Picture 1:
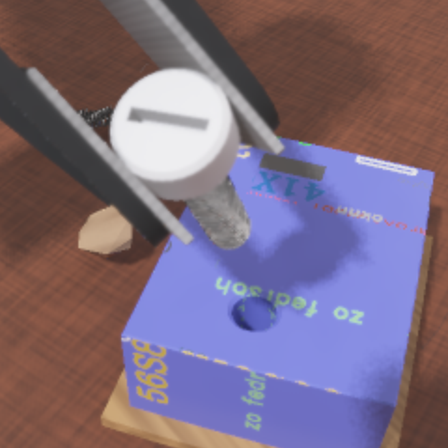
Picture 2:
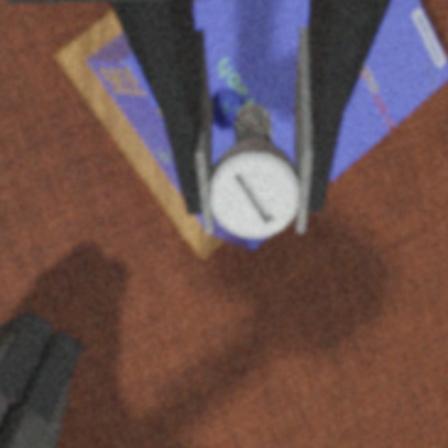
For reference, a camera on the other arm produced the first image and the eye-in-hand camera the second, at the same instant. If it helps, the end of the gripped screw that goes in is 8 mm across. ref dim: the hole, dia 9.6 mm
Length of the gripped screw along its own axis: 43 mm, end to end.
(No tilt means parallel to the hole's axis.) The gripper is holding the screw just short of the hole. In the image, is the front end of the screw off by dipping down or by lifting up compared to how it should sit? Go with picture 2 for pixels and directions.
up
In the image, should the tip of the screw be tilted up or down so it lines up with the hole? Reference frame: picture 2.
down
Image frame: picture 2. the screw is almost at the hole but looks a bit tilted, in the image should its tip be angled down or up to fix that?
its tip should be angled down.
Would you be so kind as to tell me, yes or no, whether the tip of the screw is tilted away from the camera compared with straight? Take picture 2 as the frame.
Yes
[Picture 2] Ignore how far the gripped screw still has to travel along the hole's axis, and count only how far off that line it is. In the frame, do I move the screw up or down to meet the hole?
up
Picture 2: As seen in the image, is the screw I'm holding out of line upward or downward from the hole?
downward
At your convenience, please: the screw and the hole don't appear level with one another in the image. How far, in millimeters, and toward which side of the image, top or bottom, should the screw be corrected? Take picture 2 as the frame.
Toward the top, 2.1 mm
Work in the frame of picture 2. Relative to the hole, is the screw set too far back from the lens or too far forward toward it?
Too far forward toward the lens, 8.7 mm.
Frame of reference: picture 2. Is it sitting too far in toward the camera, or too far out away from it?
Too far in toward the camera
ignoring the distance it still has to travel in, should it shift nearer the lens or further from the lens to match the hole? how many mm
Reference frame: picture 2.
further from the lens, 8.7 mm
